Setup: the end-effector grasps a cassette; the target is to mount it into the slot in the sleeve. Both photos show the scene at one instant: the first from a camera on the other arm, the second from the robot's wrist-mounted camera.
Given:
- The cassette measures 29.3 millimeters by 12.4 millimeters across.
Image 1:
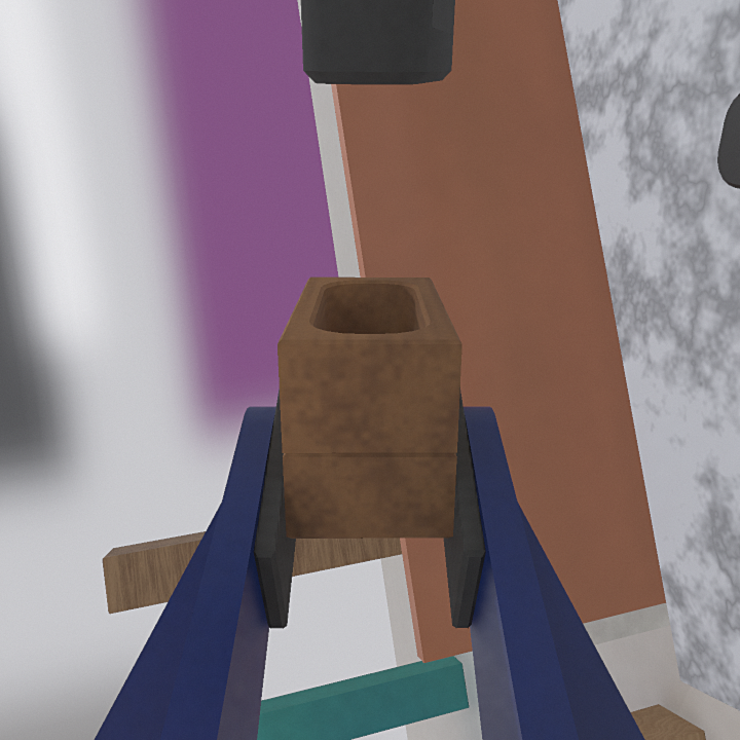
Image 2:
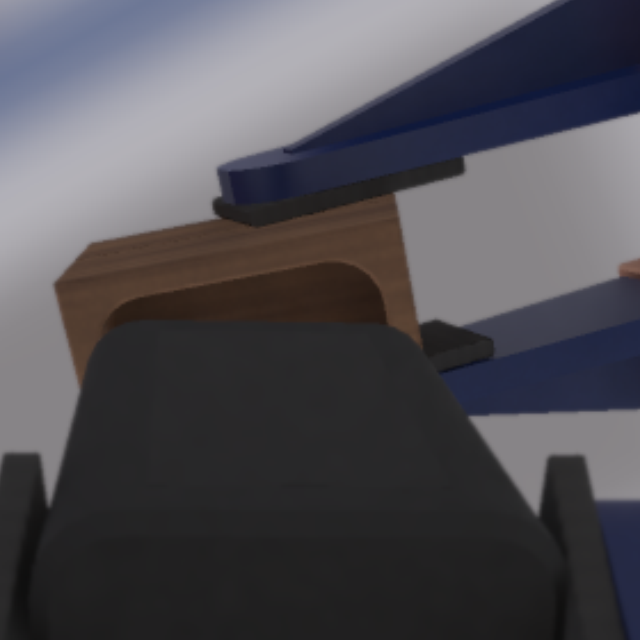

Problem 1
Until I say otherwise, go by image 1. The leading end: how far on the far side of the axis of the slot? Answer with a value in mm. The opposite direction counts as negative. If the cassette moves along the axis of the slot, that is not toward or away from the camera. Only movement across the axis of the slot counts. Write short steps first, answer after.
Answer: Image 1: leading end at (385, 81), slot at (369, 302)
Image 2: leading end at (258, 389), slot at (243, 342)
Let g be the gap along the axis, d the offset away from image 1's camera, and s the offset to the right in image 1
s ≈ 1.8 mm
In image 1 it looks 24.6 mm out along the axis: 0.98 g + 0.22 d = 24.6
In image 2 it looks 2.3 mm across the axis (right is positive): -0.9 d - 0.44 s = 2.3
Solving: g = 25.9 mm, d = -3.4 mm
Answer: -3.4
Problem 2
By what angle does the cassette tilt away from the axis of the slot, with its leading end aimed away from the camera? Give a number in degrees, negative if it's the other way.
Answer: 6
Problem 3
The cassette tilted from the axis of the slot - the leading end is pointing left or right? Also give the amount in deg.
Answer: 0°
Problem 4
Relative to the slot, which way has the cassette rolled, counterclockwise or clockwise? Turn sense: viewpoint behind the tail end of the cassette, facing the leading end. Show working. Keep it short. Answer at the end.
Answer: Across its leading end, its midline runs from (342, 81) to (430, 82)
Matched to the slot, that would run from (340, 81) to (431, 82)
So it's rolled about 13° clockwise
Answer: Clockwise
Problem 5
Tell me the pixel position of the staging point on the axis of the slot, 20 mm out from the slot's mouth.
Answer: (369, 138)
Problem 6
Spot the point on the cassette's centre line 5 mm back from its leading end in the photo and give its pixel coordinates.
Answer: (386, 31)
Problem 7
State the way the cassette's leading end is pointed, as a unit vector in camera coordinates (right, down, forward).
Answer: [-0.01, 0.91, 0.42]
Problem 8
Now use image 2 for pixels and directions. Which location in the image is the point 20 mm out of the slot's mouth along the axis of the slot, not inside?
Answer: (228, 396)
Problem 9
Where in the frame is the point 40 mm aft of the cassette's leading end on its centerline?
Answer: (291, 558)
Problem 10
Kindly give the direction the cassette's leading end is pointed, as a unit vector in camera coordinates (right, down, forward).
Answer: [-0.07, -0.29, 0.96]
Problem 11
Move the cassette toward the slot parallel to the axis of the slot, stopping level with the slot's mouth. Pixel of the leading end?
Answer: (272, 319)
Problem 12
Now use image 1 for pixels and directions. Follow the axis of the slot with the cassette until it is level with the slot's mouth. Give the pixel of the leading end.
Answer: (384, 308)
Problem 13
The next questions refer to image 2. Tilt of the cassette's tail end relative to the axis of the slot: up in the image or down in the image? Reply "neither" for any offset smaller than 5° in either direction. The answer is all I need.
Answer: neither
